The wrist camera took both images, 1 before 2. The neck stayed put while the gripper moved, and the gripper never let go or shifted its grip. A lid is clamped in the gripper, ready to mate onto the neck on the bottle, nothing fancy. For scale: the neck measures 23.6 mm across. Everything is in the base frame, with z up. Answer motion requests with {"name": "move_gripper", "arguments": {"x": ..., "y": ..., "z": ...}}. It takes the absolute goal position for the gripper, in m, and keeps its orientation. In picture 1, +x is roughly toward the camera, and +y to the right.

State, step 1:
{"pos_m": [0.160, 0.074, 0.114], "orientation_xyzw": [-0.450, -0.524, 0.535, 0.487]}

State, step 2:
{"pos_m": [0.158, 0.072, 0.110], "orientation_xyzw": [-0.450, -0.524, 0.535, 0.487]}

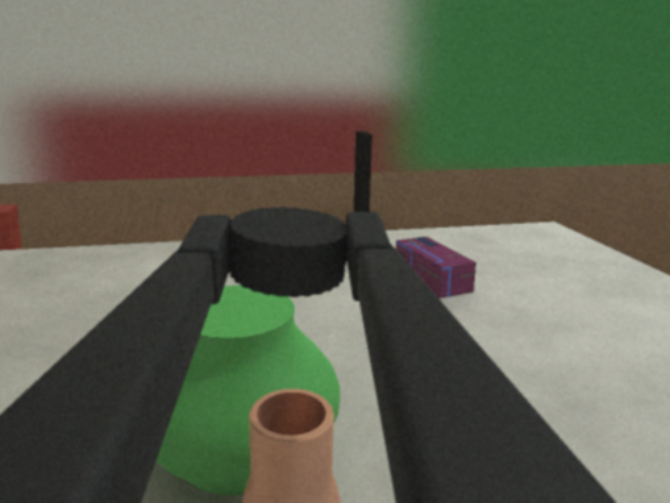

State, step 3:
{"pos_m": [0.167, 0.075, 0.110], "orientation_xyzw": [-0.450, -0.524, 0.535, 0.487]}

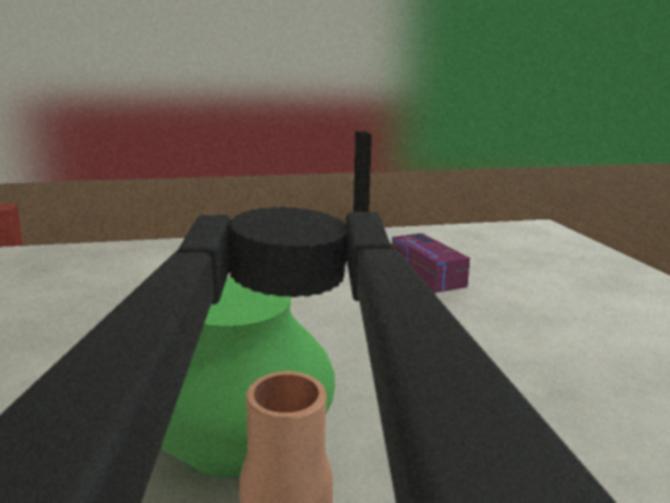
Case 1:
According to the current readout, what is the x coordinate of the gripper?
0.167
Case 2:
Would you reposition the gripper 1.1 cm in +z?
{"name": "move_gripper", "arguments": {"x": 0.167, "y": 0.075, "z": 0.121}}
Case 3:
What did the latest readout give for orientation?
[-0.450, -0.524, 0.535, 0.487]
